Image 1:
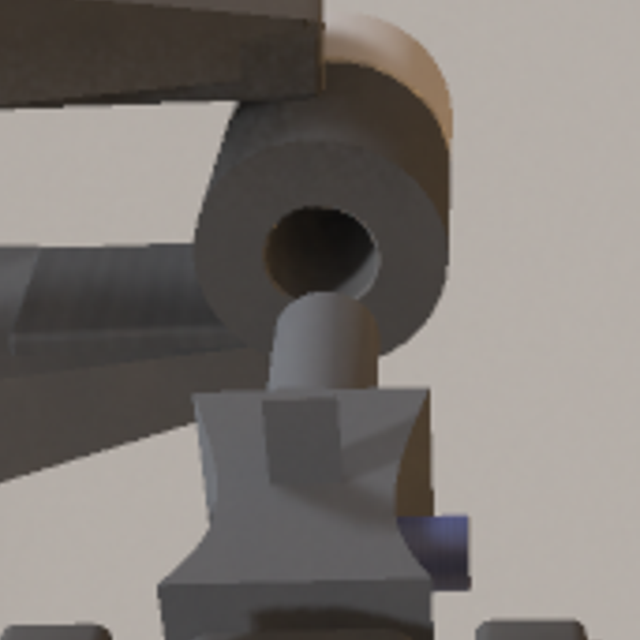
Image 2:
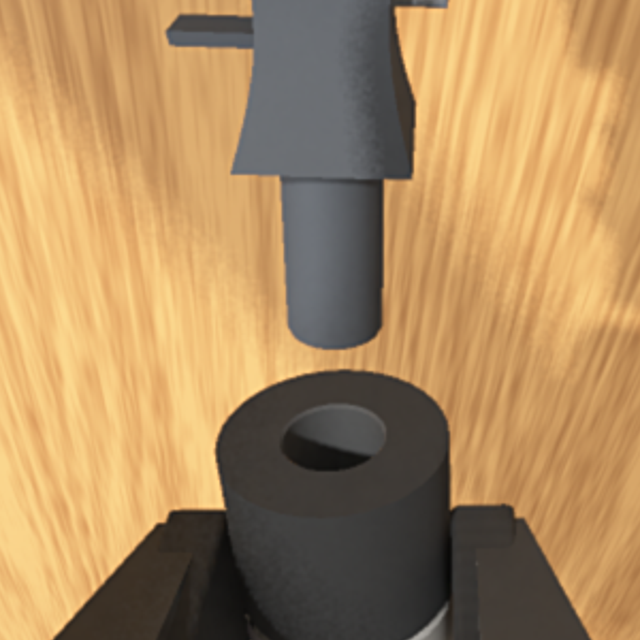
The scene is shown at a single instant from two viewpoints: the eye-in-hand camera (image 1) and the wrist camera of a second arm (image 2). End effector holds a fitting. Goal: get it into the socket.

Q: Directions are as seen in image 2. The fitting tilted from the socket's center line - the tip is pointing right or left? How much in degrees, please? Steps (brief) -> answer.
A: Tip at [335, 325]
20 mm back along its center line: [331, 118]
If it were straight, that would be at [315, 120]
The difference has a component of 15.6 px right
At about 12.2 px/mm, that's 15.6 / 12.2 = 1.3 mm
Its back end leans asin(1.3 / 20) = 4° that way, so its tip points left
So: left, 4°
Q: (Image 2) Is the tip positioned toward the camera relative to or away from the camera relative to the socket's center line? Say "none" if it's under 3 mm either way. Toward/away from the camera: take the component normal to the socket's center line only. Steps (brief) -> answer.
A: Image 2: tip at [335, 325], socket at [332, 436]
Image 1: tip at [327, 334], socket at [320, 258]
Let g be the gap along the axis, d the offset away from image 2's camera, and s the offset to the right in image 2
s ≈ 1.3 mm
In image 2 it looks 10.2 mm out along the axis: 0.78 g + 0.62 d - 0.01 s = 10.2
In image 1 it looks 1.6 mm across the axis (right is positive): 0.94 d + 0.34 s = 1.6
Solving: g = 12.1 mm, d = 1.2 mm
So: none
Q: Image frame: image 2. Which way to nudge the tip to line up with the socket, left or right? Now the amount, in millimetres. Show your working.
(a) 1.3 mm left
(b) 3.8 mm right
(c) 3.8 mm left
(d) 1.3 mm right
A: Tip at [335, 325], socket at [332, 436]
Gap along the axis ≈ 12.1 mm
Pushed straight in, it lands at [345, 427]
Its miss has a component of 13.2 px right
Scale that way ≈ 10.07 px/mm
Offset = 13.2 / 10.07 = 1.3 mm
So: a
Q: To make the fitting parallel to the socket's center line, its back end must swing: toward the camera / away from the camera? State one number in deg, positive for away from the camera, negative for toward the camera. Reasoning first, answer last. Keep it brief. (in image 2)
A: If it were straight, the fitting would be seen about 58° from end-on
It's seen about 59° from end-on
Its back end leans 59 - 58 = 1° away from the camera, so its tip points toward the camera
So: -1
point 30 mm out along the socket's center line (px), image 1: [291, 436]
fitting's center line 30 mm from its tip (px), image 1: [309, 562]
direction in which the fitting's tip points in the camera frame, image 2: [-0.03, 0.84, 0.55]
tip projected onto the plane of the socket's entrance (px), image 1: [336, 269]
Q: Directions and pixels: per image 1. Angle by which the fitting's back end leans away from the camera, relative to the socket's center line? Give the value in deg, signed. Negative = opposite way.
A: 3
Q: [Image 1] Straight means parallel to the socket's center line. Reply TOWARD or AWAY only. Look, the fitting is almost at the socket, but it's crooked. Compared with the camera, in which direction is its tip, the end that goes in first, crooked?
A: TOWARD
